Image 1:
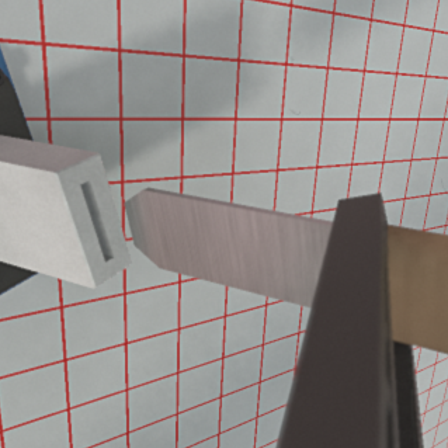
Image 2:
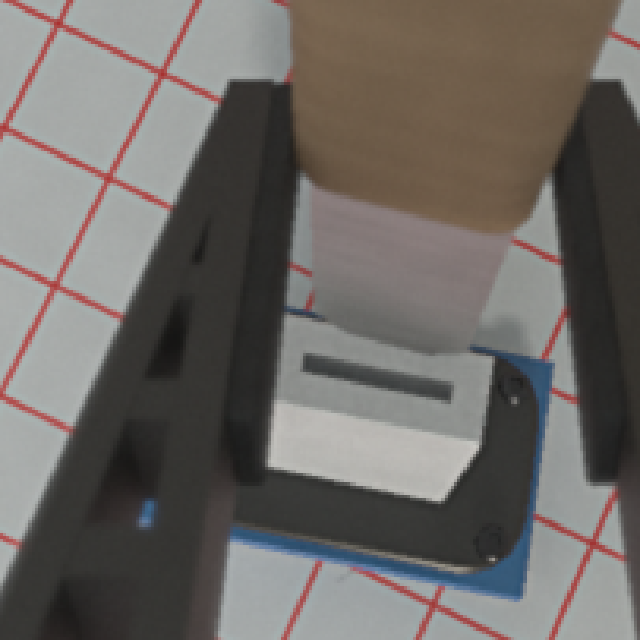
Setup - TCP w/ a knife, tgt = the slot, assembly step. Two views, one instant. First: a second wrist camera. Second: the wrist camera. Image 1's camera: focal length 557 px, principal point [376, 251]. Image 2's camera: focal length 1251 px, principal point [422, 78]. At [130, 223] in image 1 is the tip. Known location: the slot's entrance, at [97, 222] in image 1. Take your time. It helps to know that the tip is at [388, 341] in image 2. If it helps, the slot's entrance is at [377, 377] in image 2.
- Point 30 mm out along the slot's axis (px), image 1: [193, 245]
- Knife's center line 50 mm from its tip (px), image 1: [299, 261]
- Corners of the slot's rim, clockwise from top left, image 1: [80, 184], [90, 180], [114, 257], [105, 262]
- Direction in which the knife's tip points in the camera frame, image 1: [-0.90, -0.18, 0.40]
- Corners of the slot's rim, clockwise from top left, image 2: [304, 351], [454, 383], [450, 403], [299, 371]
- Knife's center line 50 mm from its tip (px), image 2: [411, 214]
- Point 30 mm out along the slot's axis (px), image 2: [395, 313]
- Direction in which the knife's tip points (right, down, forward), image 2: [-0.07, 0.45, 0.89]
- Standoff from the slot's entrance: 7.5 mm
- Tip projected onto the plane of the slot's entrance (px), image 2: [384, 356]
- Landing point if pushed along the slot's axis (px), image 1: [108, 218]

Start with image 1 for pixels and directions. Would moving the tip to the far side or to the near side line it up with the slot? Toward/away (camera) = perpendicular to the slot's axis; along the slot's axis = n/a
Near side

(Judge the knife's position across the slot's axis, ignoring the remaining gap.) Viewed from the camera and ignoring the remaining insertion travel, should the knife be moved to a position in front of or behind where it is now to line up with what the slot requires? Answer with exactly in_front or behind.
in_front

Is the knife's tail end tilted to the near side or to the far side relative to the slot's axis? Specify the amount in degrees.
Near side, 2.5°

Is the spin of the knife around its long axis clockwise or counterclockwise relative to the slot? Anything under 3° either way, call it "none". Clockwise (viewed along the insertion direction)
Clockwise

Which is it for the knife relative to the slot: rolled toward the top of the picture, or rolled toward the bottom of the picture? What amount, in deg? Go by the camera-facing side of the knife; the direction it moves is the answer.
Up, 4.0°

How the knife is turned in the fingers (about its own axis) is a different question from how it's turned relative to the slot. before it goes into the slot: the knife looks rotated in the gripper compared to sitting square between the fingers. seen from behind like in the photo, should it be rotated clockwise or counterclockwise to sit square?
counterclockwise

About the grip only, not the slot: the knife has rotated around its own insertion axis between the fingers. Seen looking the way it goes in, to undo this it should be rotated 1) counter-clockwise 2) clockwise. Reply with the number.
1

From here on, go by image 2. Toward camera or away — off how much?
3.2 mm away from the camera.

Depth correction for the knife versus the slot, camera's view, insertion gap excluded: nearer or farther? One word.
nearer
